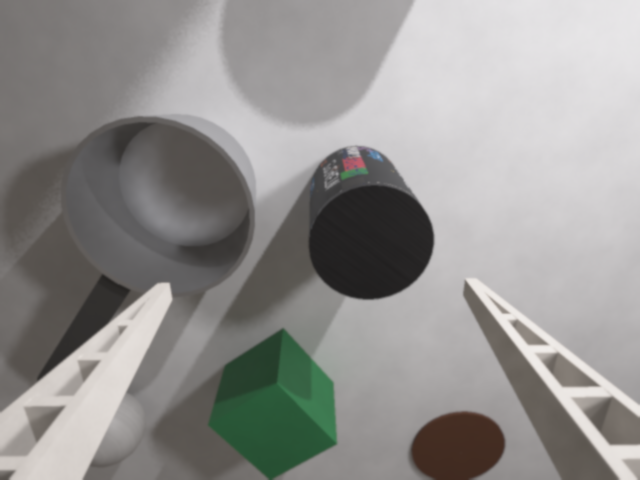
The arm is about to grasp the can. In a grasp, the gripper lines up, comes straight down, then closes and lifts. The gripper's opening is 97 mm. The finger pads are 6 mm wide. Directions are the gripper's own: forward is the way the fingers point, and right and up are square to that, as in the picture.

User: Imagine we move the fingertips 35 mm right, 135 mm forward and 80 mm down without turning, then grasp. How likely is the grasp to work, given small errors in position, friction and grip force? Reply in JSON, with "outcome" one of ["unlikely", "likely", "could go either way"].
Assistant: {"outcome": "unlikely"}

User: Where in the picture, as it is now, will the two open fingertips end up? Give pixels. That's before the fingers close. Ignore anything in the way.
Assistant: (298, 292) and (439, 290)

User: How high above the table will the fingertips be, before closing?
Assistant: 83 mm
